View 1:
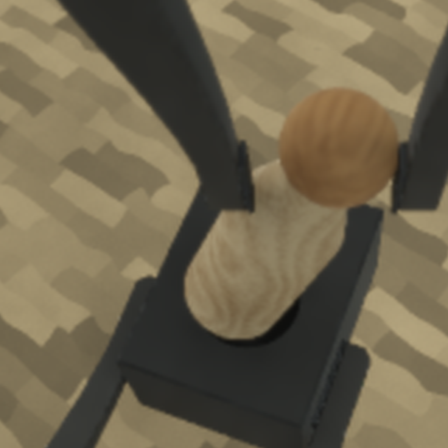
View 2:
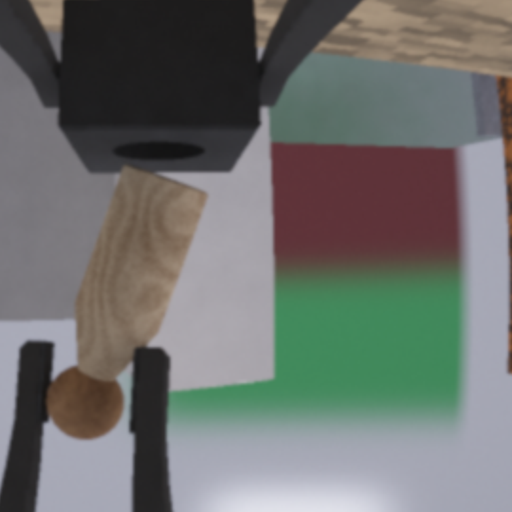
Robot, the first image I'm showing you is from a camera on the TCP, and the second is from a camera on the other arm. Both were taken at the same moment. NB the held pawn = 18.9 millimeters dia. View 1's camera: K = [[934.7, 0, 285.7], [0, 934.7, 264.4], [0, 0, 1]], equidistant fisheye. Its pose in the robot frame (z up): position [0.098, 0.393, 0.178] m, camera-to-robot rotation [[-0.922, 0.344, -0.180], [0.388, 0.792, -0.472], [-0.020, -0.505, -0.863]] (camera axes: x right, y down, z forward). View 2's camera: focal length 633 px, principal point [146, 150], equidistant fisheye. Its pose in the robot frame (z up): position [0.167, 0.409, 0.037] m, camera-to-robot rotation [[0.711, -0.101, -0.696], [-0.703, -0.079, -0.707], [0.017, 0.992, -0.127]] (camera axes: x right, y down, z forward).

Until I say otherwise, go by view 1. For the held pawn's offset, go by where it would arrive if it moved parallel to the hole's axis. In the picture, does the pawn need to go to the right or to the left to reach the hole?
It needs to go to the right.
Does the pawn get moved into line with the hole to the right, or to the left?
right
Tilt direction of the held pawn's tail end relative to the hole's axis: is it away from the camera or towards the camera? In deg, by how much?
4° towards
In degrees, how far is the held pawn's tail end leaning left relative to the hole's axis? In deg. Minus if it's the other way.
-21
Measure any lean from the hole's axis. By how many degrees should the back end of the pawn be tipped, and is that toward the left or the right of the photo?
21°, toward the left.
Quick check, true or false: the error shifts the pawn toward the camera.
True
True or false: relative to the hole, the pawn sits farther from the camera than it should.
False
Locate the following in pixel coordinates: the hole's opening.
[248, 298]
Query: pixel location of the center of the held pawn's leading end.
[233, 292]
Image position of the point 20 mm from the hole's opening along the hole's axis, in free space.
[240, 252]
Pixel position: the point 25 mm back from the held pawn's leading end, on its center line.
[276, 233]
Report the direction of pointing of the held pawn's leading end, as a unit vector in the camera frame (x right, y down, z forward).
[-0.33, 0.41, 0.85]
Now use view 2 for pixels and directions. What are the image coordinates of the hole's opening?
[158, 151]
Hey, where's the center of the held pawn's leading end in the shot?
[166, 178]
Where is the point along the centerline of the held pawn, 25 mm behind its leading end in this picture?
[126, 289]
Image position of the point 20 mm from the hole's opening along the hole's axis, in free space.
[158, 244]
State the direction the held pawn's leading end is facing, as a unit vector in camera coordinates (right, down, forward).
[0.34, -0.94, 0.06]
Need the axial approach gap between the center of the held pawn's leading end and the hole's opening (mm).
6.2
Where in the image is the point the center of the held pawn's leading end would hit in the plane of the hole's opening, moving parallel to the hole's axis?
[166, 149]
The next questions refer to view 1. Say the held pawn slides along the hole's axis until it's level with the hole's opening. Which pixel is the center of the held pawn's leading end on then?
[235, 305]
